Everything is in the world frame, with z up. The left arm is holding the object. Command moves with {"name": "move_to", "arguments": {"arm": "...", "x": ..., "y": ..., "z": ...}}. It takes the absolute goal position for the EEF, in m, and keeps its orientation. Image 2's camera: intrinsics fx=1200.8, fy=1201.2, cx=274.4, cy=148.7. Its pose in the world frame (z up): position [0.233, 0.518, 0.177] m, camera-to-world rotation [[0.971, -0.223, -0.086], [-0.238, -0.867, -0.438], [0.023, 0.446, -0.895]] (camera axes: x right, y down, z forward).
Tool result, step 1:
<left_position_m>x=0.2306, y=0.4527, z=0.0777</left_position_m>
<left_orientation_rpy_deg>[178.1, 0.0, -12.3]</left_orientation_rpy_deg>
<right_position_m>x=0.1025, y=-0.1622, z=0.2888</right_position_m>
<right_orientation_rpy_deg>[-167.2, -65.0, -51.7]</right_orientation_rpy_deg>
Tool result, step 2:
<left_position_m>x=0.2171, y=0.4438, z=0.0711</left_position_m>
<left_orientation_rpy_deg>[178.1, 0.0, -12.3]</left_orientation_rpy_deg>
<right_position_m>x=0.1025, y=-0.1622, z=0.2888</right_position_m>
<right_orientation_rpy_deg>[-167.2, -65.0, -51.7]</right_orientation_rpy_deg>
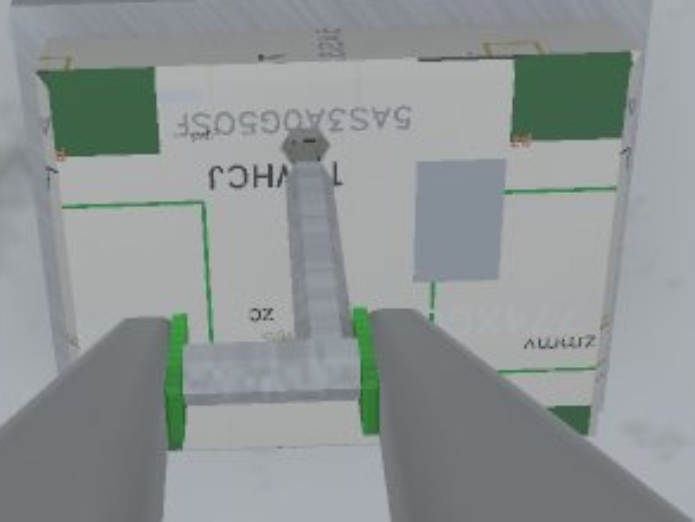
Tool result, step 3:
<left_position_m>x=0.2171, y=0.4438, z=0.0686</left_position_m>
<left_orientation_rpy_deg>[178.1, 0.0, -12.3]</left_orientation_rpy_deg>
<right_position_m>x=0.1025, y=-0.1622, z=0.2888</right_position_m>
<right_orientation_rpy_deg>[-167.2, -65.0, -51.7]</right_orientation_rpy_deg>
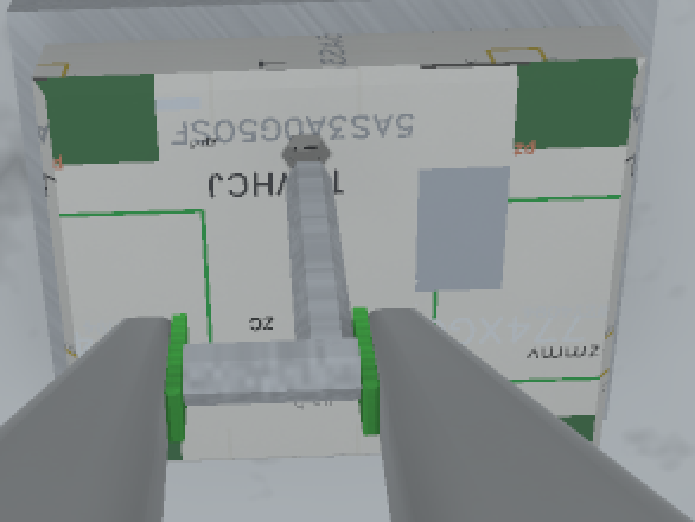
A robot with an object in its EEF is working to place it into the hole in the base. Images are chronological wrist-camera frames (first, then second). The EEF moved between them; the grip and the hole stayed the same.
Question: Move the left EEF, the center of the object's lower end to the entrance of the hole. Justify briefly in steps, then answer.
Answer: Now at x=0.2171, y=0.4438, z=0.0686
Move by x=0.0000, y=0.0002, z=-0.0063
x: 0.2171 + 0.0000 = 0.2171
y: 0.4438 + 0.0002 = 0.4440
z: 0.0686 - 0.0063 = 0.0623
Final answer: {"name": "move_to", "arguments": {"arm": "left", "x": 0.2171, "y": 0.4440, "z": 0.0623}}
